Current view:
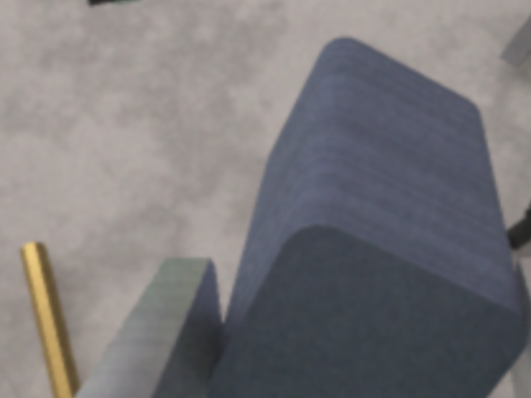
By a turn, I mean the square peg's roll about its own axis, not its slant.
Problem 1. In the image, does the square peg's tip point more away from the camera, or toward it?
away
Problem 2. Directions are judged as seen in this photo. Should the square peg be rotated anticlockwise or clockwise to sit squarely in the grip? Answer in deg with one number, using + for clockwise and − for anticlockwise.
-28.5
